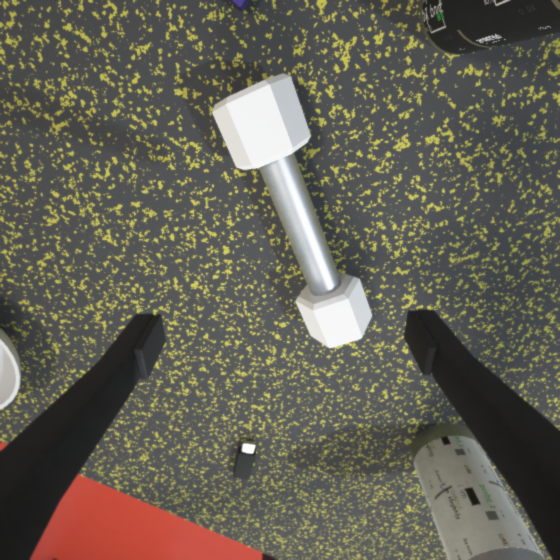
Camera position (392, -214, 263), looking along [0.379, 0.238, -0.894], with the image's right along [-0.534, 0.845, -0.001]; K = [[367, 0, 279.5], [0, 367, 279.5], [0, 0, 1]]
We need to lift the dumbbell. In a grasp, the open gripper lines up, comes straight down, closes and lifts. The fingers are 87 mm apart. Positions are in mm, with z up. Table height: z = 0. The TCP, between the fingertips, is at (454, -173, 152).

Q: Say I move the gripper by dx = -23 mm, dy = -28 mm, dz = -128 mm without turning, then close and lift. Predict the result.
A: It slips out of the fingers as they lift.
